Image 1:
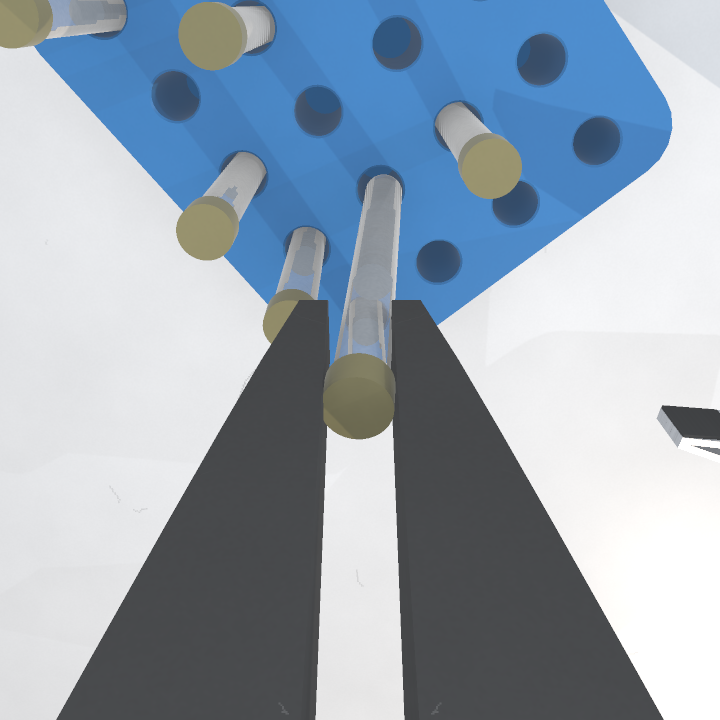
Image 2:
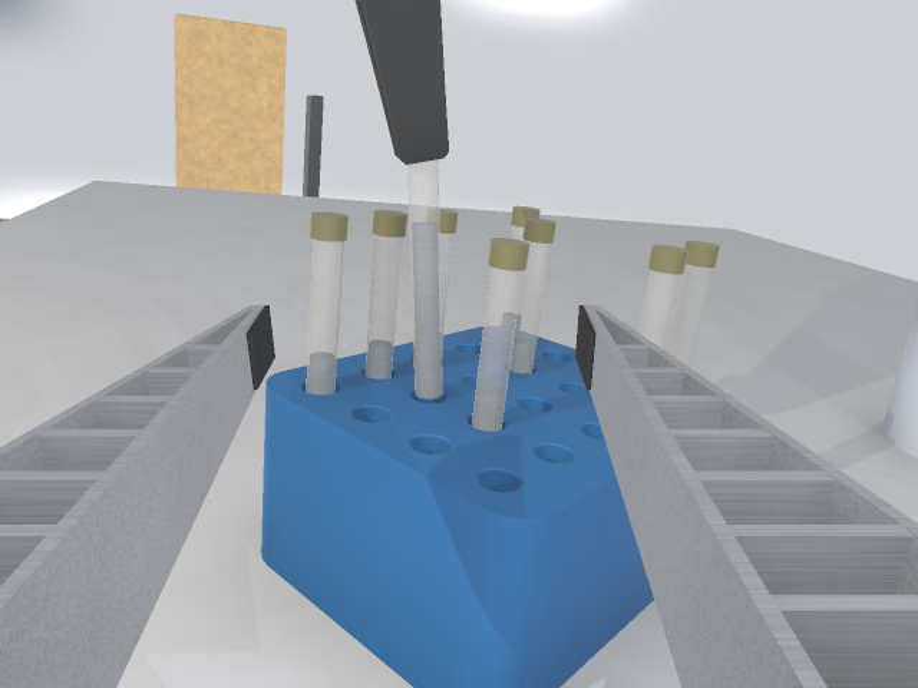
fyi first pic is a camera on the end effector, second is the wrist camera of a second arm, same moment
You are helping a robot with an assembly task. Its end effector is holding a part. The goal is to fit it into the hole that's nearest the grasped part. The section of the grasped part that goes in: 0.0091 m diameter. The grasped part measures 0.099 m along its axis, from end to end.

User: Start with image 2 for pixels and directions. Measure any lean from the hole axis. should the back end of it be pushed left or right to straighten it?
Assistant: right

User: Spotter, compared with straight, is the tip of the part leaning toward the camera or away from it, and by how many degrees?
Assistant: Toward the camera, 3°

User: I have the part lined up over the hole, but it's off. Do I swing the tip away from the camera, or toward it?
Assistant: Away from the camera.

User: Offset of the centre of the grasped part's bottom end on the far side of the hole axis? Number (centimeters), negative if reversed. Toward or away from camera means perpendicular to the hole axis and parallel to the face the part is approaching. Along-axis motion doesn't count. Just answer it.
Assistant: -0.09

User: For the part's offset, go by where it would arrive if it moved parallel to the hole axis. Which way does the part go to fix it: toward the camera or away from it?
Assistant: Away from the camera, 0.9 mm.
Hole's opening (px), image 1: [380, 189]
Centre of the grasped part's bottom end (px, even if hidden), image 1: [383, 190]
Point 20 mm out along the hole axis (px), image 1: [382, 208]
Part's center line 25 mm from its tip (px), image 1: [379, 226]
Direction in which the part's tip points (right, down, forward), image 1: [0.07, -0.50, 0.86]
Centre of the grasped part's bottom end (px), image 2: [429, 394]
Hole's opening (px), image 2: [429, 395]
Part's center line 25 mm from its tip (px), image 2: [427, 319]
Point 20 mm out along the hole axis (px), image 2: [435, 336]
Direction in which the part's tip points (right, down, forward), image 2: [0.02, 0.97, 0.25]
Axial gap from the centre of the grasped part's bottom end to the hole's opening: 0.07 cm
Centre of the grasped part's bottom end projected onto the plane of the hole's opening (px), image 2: [429, 396]
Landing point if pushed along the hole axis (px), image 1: [383, 190]
